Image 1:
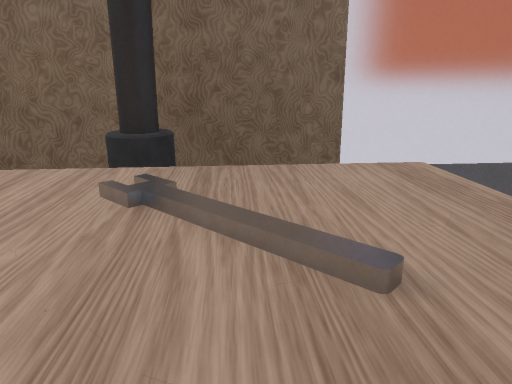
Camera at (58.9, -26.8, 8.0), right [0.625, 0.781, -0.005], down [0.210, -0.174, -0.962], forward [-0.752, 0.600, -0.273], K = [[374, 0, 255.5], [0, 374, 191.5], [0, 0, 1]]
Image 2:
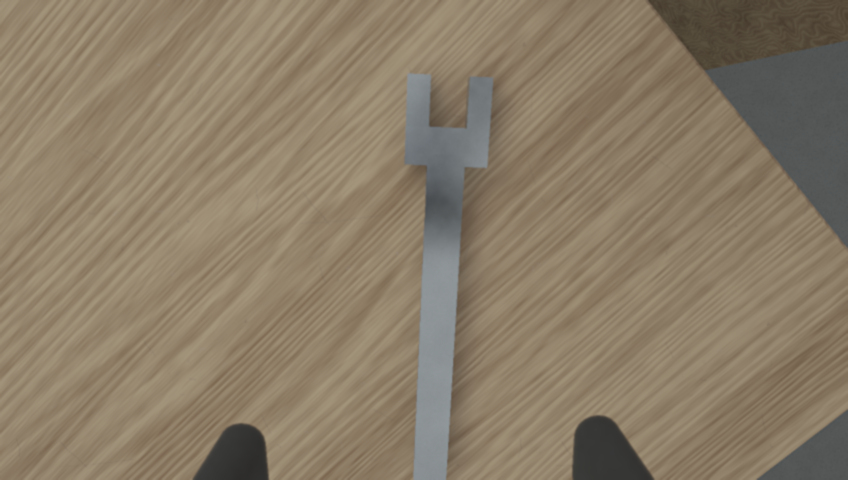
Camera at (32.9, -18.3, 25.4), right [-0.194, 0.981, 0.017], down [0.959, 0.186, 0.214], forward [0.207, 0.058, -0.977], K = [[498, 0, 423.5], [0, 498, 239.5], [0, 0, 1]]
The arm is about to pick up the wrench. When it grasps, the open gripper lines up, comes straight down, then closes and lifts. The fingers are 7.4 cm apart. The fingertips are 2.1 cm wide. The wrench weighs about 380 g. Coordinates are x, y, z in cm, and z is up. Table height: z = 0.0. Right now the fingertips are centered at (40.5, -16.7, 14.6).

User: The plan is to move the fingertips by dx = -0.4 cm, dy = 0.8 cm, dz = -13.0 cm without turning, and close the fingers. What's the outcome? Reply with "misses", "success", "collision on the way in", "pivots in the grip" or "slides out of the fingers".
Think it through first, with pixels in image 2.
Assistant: Open fingertips: (361, 286) and (509, 283)
Their height above the table: 1.6 cm
Way in: clear.
Between the pads: nothing. They close 0.5 cm short of it.
Answer: misses

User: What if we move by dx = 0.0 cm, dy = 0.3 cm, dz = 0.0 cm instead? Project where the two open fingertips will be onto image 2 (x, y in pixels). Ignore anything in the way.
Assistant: (281, 458) and (581, 451)
